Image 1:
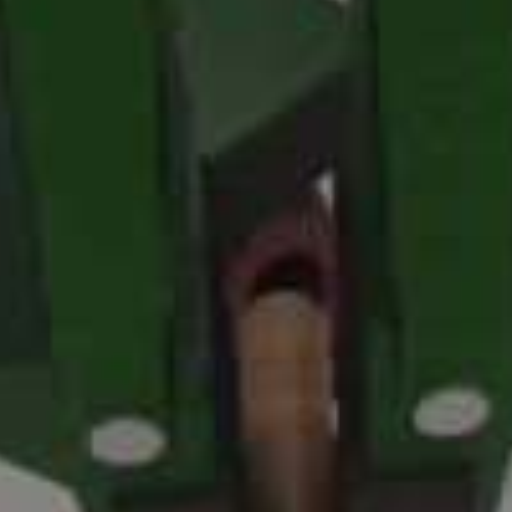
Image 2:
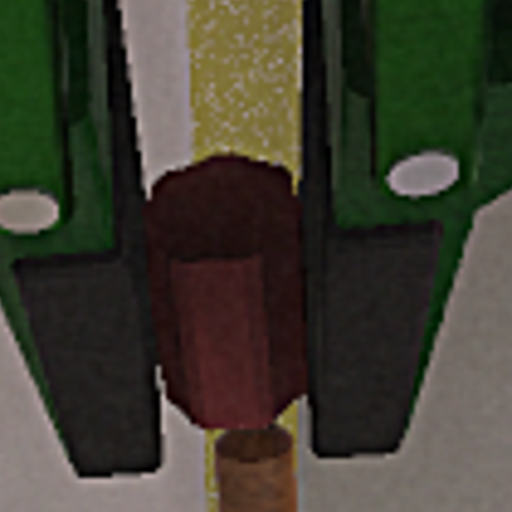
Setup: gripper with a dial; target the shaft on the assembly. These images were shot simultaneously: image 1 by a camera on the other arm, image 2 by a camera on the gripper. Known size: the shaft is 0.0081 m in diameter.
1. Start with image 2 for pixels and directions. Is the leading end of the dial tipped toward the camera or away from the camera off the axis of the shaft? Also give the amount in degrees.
Away, 17°

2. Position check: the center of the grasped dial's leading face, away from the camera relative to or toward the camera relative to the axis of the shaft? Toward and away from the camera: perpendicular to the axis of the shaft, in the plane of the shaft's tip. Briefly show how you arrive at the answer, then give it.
Image 2: leading end at (238, 380), shaft at (253, 425)
Image 1: leading end at (288, 297), shaft at (281, 318)
Let g be the gap along the axis, d the offset away from image 2's camera, and s the offset to the right in image 2
s ≈ -1.3 mm
In image 2 it looks 4.1 mm out along the axis: 0.91 g + 0.42 d = 4.1
In image 1 it looks 0.7 mm across the axis (right is positive): 1.0 d - 0.01 s = 0.7
Solving: g = 4.2 mm, d = 0.7 mm
=> Away

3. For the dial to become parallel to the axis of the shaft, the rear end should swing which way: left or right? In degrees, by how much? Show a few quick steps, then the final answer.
Leading end at (238, 380)
10 mm back along its center line: (228, 290)
If it were straight, that would be at (232, 272)
The difference has a component of 4.8 px left
At about 10.97 px/mm, that's 4.8 / 10.97 = 0.4 mm
Its rear end leans asin(0.4 / 10) = 2° that way, so its leading end points right
=> Right, 2°

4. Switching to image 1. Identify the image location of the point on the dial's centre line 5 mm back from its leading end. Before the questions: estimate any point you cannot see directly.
(271, 264)

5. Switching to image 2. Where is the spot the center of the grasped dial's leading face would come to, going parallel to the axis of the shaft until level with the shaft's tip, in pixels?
(240, 422)

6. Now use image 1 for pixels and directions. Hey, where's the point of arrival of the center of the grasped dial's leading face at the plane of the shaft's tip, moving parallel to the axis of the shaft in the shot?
(290, 330)
